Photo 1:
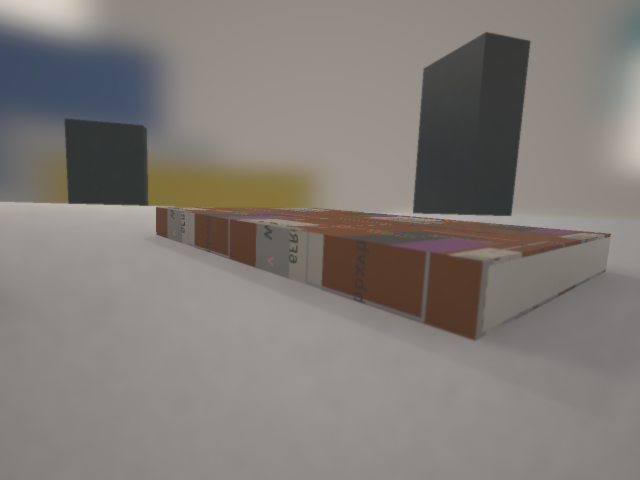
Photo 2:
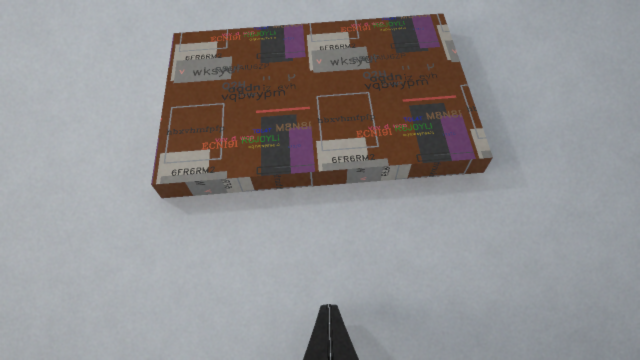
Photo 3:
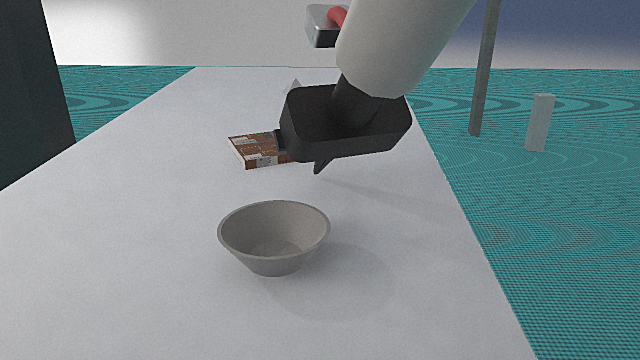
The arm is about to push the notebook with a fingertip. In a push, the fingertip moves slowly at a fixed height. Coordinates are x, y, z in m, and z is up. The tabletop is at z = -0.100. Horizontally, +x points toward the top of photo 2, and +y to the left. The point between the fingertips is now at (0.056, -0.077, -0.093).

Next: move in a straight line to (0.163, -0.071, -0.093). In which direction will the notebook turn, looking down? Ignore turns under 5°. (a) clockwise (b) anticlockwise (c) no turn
c

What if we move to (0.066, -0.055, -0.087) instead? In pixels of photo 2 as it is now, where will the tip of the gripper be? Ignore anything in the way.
(272, 278)

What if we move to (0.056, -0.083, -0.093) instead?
(343, 308)

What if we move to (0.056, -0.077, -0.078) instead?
(328, 298)
